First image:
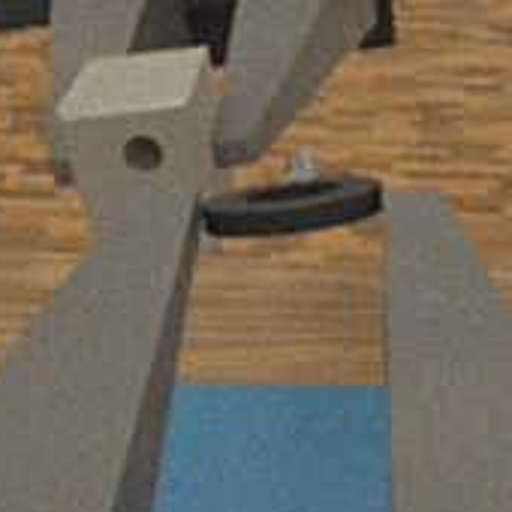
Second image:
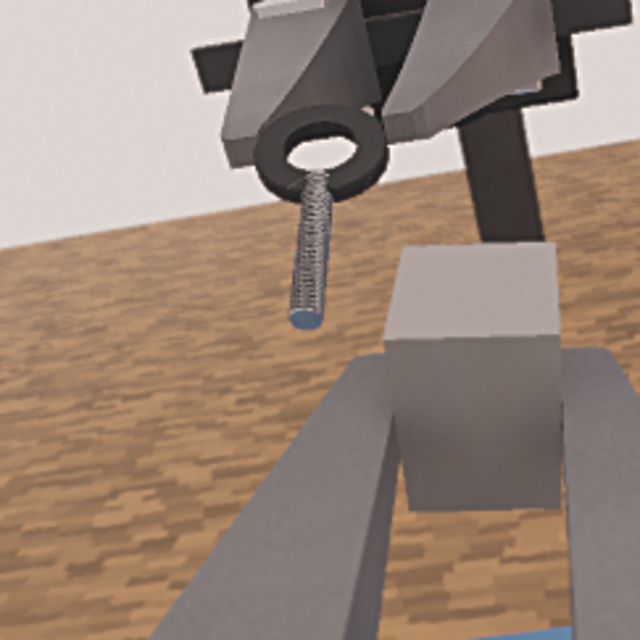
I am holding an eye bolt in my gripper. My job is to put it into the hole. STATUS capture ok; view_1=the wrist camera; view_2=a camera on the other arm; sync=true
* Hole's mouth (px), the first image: [143, 154]
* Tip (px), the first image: [303, 163]
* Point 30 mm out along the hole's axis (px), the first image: [102, 252]
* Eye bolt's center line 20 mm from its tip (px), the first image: [298, 183]
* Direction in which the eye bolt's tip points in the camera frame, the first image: [-0.05, -0.20, 0.98]
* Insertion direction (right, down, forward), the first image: [-0.03, -0.49, 0.87]
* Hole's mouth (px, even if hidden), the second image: [472, 293]
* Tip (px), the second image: [305, 320]
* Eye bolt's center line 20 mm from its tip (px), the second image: [315, 221]
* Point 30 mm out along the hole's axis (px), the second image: [480, 198]
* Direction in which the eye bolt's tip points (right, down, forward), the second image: [0.06, 0.82, -0.57]
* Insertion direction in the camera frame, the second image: [0.01, 0.62, -0.79]
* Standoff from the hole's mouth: 0.8 mm
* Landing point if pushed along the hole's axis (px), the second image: [304, 323]
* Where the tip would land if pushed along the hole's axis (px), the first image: [304, 161]
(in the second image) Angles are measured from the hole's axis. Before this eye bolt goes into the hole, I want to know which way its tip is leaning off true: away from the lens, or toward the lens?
Away from the lens
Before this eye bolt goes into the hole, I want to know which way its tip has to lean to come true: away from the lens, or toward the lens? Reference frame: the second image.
Toward the lens
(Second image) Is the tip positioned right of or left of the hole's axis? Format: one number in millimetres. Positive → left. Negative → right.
21.5
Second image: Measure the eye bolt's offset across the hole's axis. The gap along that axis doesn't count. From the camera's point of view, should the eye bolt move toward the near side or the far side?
Toward the near side.
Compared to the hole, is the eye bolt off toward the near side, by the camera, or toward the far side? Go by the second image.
Toward the far side, 11.2 mm.
